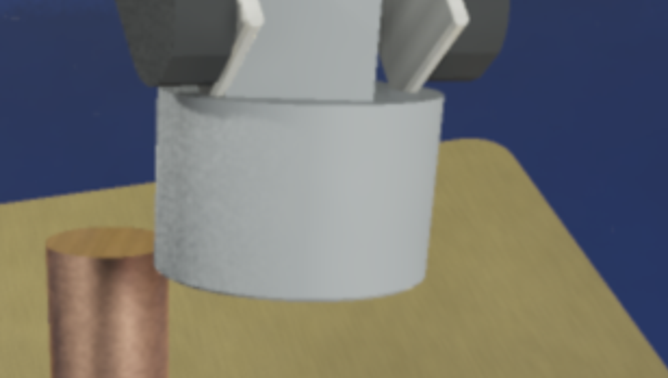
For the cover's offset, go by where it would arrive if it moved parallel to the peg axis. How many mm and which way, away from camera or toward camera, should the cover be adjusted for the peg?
11 mm away from the camera.
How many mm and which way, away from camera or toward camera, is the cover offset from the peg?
11 mm toward the camera.
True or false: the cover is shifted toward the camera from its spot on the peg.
True
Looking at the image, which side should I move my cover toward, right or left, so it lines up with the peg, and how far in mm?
Left, 15 mm
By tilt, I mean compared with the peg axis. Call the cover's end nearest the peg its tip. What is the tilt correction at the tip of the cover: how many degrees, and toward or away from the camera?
3° away from the camera
